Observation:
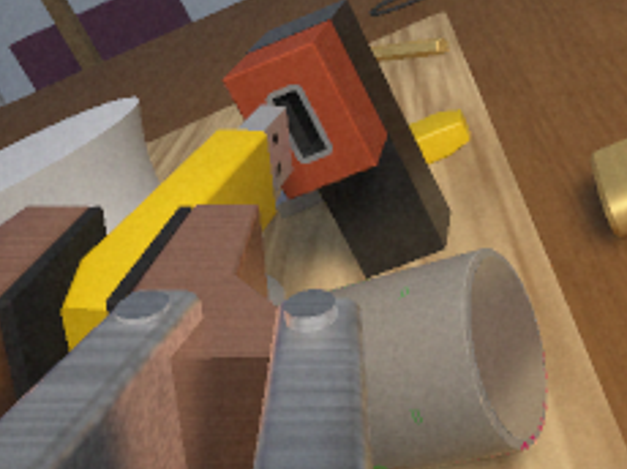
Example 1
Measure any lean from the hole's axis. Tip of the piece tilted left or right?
Right
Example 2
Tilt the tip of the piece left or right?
Left
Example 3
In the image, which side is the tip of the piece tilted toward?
Right
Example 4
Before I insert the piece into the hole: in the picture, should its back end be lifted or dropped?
Lifted
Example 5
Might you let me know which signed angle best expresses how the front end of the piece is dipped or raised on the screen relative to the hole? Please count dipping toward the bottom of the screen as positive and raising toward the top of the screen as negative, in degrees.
-3.2°
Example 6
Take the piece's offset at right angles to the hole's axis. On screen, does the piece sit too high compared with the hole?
Yes
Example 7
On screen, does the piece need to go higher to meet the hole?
No
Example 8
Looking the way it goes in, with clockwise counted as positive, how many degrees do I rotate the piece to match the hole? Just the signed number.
-22.5
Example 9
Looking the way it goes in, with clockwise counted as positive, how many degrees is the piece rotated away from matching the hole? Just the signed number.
+22.5
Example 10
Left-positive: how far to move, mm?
-1.7 mm
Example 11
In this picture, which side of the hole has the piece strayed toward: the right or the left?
It has strayed toward the left.
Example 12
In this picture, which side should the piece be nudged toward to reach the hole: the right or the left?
It should be nudged toward the right.
